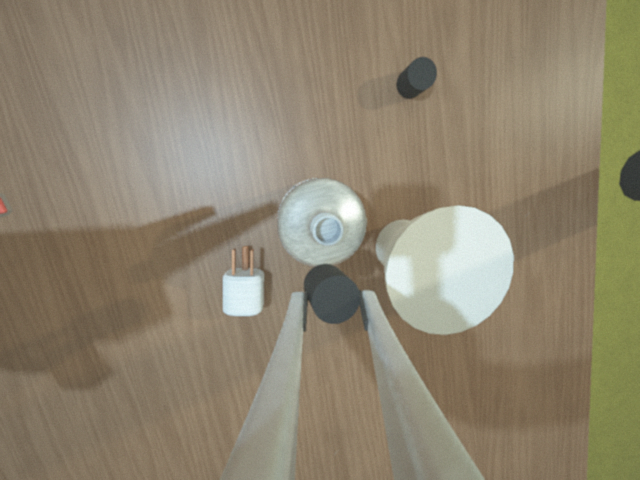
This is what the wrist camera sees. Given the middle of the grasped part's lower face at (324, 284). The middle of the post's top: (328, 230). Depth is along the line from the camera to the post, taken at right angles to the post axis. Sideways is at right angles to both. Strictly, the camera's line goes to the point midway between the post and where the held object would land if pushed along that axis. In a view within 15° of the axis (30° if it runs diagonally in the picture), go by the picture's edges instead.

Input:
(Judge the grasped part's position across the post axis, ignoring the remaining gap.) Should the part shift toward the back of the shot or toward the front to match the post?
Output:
Toward the front
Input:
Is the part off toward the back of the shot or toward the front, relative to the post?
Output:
Toward the back
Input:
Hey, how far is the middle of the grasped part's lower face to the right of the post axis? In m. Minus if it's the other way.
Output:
-0.0133
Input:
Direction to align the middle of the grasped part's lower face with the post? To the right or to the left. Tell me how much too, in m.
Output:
Right, 0.0133 m
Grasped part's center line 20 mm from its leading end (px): (335, 298)
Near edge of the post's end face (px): (321, 216)
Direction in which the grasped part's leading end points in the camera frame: [-0.21, -0.15, 0.97]
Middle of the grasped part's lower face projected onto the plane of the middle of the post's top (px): (323, 281)
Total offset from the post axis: 0.0253 m
